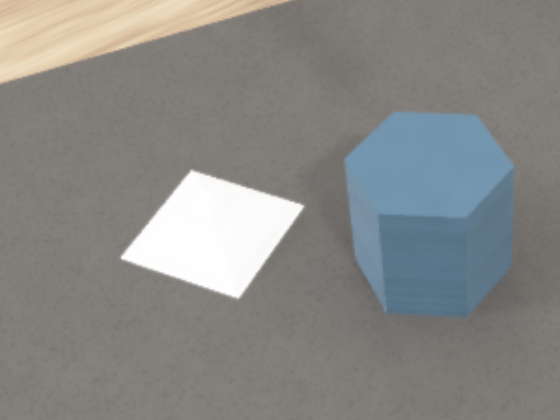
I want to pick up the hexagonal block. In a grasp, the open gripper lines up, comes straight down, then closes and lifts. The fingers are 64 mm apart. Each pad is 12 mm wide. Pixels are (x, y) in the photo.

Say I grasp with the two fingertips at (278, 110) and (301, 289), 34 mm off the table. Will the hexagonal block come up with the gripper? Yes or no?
No
